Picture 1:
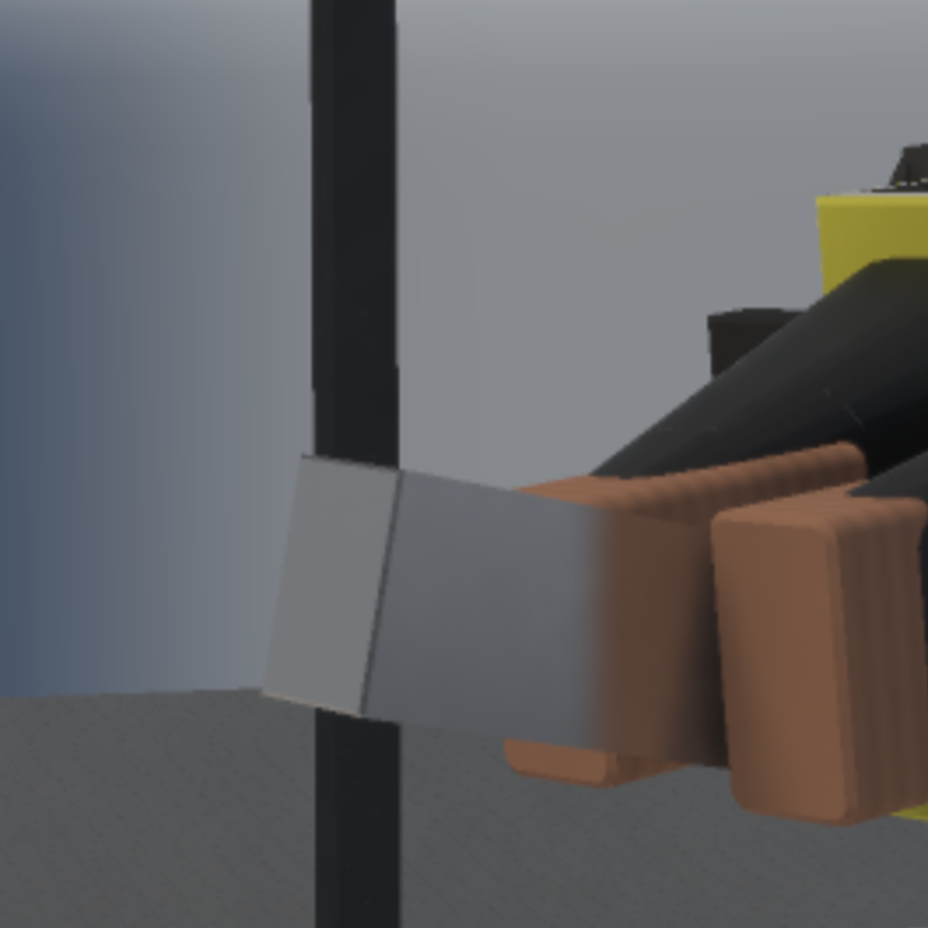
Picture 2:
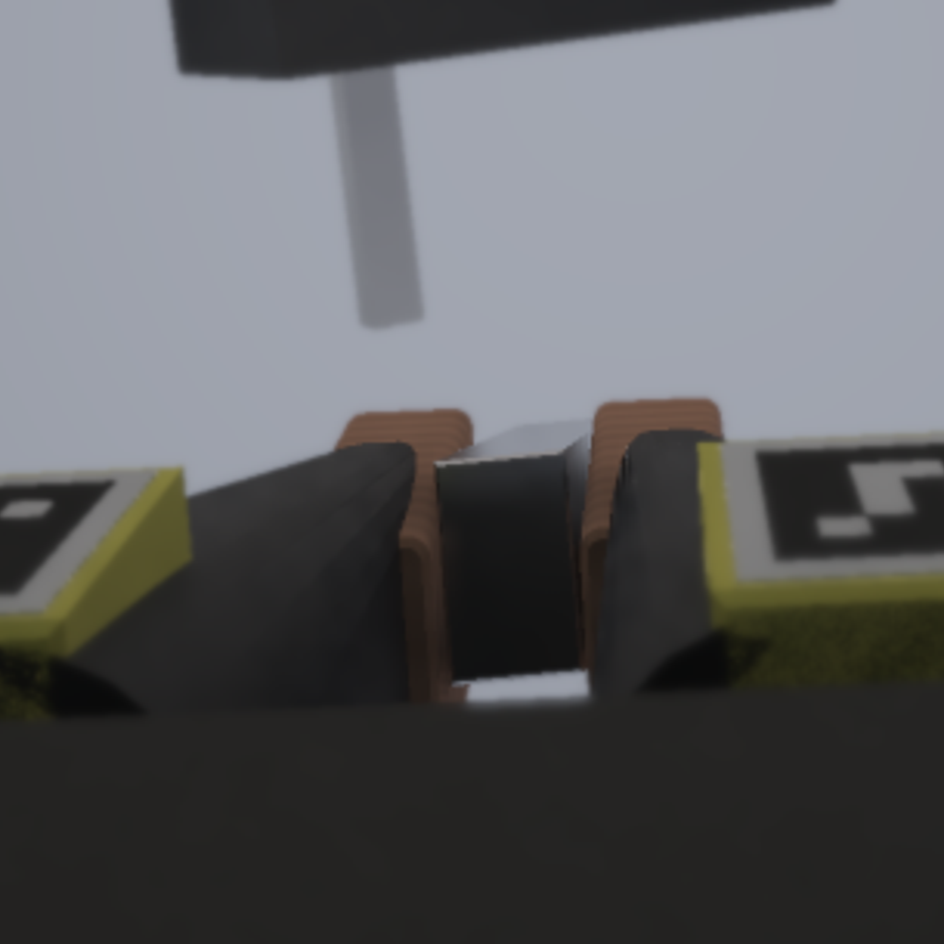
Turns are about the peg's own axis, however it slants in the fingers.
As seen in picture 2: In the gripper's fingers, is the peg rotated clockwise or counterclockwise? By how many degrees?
3° counterclockwise
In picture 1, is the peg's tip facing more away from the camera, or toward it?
toward
